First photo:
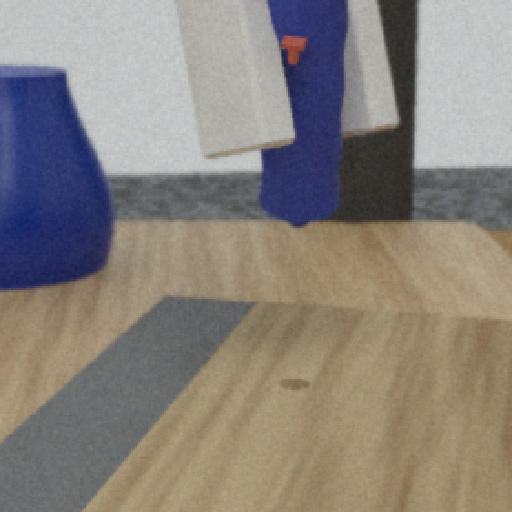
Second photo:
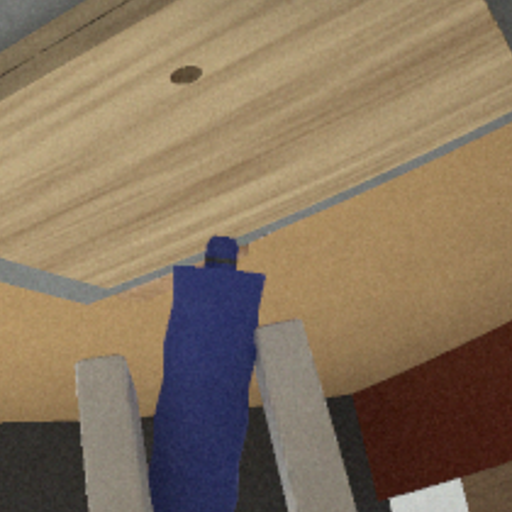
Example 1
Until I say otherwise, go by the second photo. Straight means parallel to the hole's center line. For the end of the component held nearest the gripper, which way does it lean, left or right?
left
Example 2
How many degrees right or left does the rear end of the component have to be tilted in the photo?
19° right.
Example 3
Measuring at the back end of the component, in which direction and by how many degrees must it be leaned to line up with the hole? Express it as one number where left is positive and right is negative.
-19°
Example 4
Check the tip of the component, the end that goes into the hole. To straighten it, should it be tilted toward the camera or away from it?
Away from it
